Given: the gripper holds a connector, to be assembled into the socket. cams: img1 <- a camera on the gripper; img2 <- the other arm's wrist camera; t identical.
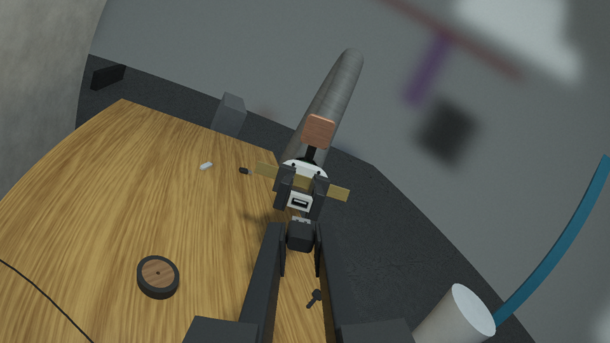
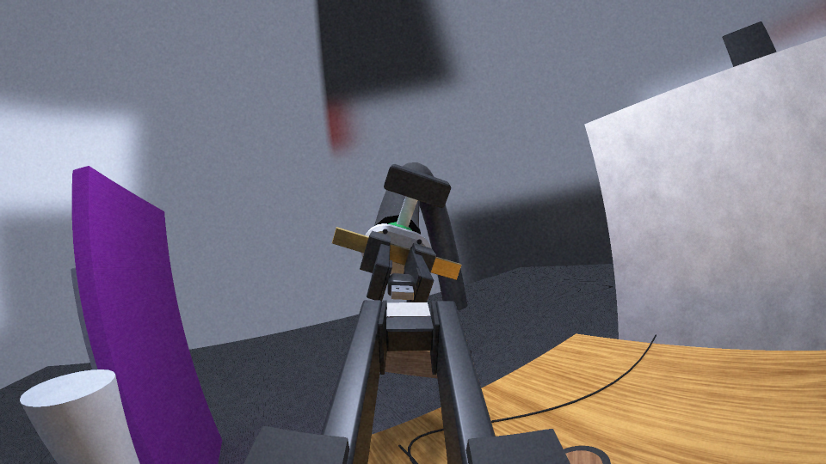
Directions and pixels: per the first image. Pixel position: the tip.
(300, 220)

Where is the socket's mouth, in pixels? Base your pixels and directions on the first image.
(299, 203)

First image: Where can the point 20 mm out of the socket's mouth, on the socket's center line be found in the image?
(300, 210)

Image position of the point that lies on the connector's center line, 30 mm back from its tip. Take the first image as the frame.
(300, 243)

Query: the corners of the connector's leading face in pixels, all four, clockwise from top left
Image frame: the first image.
(292, 215), (310, 219), (308, 225), (290, 221)

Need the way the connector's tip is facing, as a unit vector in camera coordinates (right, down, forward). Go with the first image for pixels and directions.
[-0.01, -0.21, 0.98]

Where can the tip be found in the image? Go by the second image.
(402, 295)

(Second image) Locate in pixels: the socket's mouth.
(407, 312)

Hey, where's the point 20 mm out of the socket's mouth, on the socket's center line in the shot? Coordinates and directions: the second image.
(405, 294)

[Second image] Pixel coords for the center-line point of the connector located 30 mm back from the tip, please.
(400, 280)

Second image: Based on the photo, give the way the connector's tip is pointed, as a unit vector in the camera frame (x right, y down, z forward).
[0.06, 0.12, -0.99]

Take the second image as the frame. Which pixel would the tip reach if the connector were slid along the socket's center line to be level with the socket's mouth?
(404, 321)

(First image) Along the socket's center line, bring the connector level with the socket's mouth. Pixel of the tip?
(299, 208)

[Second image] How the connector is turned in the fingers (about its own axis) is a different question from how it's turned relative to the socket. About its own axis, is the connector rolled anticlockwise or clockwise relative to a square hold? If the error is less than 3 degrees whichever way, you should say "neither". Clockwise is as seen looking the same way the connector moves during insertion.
clockwise

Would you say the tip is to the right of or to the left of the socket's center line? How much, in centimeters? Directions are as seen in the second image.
left, 0.2 cm

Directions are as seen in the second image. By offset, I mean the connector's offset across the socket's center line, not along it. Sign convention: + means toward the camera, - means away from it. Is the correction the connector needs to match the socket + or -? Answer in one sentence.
The correction is +.

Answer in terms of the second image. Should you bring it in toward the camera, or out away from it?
In toward the camera

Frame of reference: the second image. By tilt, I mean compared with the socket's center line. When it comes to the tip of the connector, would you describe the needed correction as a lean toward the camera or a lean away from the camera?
Away
